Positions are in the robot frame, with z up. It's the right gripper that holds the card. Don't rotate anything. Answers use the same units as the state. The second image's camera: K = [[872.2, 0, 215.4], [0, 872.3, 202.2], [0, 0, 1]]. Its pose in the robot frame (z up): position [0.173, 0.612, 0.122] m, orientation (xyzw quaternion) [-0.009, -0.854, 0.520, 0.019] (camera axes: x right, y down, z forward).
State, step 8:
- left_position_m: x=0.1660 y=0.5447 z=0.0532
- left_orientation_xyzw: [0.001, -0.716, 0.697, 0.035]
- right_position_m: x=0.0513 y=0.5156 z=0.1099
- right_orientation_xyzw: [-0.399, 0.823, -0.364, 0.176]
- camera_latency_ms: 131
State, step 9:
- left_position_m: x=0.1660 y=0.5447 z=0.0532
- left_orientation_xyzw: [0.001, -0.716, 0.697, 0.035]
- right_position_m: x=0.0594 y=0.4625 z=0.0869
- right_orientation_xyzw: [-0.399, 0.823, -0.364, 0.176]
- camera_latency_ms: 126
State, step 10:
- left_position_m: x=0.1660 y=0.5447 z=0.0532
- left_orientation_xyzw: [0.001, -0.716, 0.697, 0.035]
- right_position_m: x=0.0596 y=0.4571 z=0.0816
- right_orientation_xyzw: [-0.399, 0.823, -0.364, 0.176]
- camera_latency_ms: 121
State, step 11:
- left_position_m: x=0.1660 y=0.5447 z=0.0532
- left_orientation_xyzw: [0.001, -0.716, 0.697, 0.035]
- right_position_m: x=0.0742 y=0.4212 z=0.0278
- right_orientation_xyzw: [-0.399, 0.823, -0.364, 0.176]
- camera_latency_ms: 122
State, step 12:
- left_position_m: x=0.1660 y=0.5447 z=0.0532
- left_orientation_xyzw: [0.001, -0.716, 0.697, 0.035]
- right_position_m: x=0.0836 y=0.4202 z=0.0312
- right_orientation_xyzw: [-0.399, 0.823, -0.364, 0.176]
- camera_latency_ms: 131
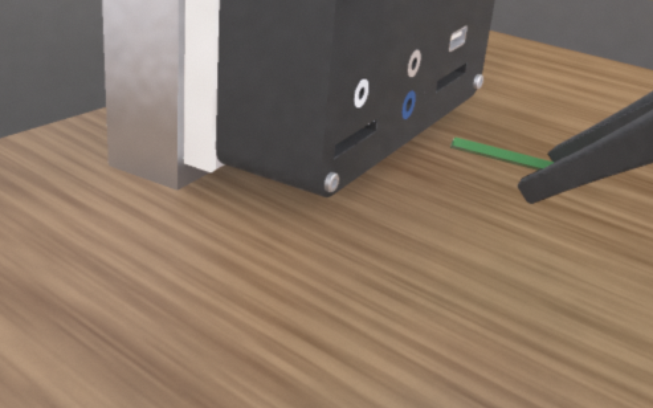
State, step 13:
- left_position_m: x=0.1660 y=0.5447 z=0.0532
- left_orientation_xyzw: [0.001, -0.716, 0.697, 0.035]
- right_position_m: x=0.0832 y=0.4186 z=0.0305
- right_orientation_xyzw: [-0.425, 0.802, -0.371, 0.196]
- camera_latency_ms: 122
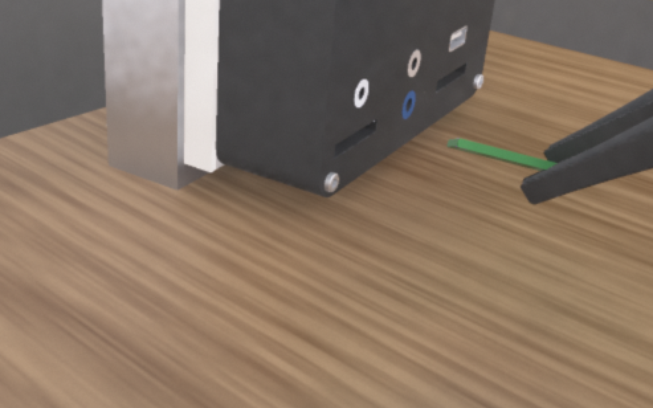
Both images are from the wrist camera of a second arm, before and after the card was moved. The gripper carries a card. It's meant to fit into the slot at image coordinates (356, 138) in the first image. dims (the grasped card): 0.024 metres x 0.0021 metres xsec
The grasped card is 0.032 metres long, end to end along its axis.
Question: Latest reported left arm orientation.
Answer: [0.001, -0.716, 0.697, 0.035]
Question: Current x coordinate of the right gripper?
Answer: 0.0832 m
